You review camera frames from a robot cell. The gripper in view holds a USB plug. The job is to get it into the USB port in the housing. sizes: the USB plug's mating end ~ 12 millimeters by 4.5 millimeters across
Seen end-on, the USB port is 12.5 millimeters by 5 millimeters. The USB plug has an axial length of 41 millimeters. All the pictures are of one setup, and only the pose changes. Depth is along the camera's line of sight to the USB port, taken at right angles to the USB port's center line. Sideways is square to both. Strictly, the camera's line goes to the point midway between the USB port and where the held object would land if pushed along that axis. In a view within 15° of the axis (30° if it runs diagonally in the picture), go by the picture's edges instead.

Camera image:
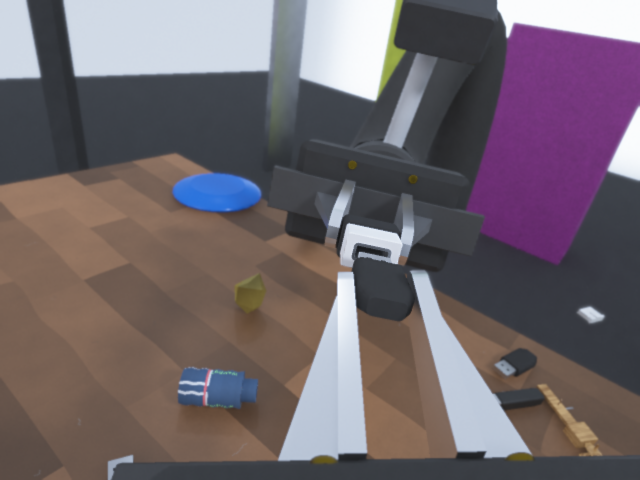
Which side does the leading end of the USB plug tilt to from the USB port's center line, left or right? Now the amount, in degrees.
0 degrees
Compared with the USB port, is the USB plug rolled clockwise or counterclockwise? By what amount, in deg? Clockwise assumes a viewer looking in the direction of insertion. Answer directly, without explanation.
0 degrees
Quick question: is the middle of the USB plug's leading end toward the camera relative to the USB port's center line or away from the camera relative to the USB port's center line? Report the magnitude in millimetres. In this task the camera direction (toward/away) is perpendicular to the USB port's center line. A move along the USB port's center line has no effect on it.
0.2 mm away
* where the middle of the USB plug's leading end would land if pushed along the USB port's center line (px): (372, 255)

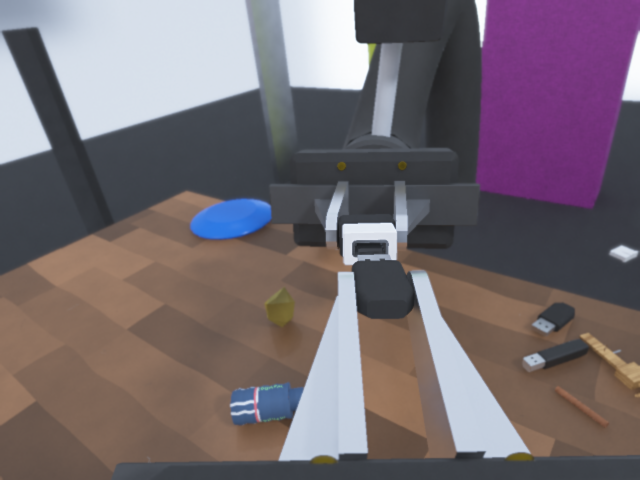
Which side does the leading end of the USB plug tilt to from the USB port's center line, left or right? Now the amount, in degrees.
0 degrees
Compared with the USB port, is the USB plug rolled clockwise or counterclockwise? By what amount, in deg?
0 degrees
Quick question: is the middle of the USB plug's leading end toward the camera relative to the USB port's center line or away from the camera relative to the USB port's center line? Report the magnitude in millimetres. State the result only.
0.0 mm
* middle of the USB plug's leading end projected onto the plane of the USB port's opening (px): (370, 248)

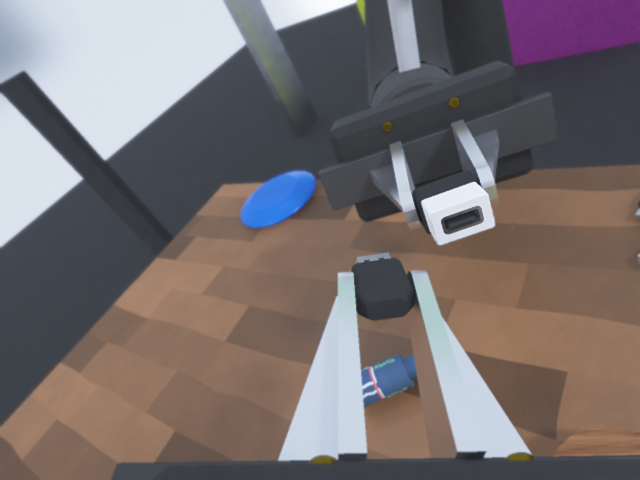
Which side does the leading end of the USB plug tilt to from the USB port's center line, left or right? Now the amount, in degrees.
3 degrees left
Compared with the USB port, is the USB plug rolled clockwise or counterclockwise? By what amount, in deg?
12 degrees clockwise
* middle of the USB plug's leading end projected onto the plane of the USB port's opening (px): (373, 259)

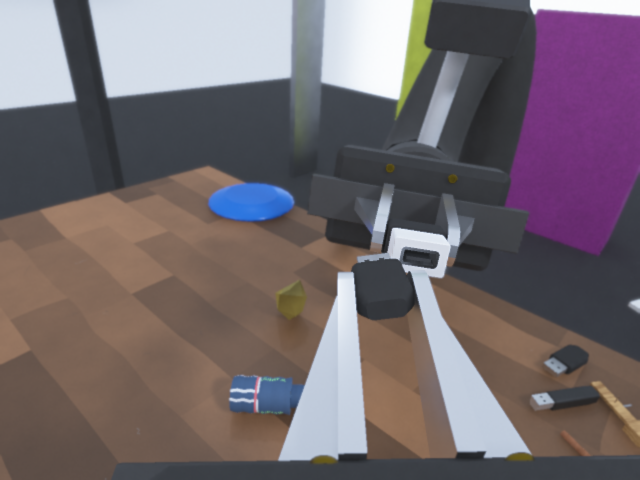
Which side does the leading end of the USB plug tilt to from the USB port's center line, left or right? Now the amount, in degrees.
3 degrees left
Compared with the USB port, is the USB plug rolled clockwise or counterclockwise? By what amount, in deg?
16 degrees counterclockwise
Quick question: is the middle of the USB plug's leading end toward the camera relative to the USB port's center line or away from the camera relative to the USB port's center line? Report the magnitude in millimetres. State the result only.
6.4 mm toward
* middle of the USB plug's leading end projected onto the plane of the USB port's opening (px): (372, 254)
